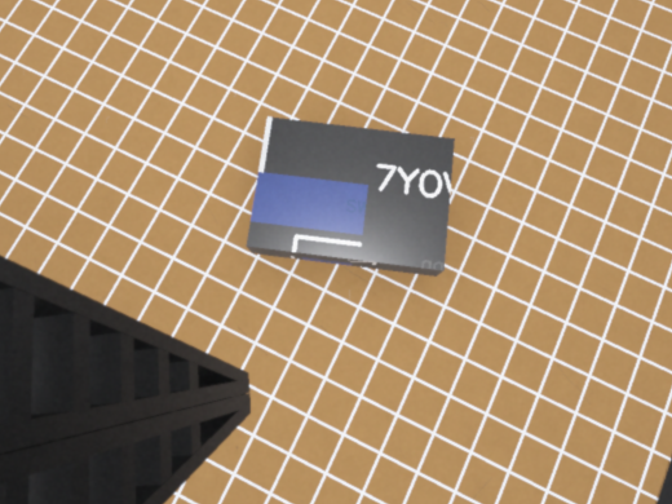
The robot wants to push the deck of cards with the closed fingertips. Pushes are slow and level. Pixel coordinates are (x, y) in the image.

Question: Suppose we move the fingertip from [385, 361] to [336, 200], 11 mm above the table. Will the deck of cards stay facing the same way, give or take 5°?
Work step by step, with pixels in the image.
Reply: In the image, it goes mostly up.
The center of mass is at [352, 196].
The push's line passes left of the center of mass.
Pushing up, left of the center of mass, turns it clockwise.
Answer: No.
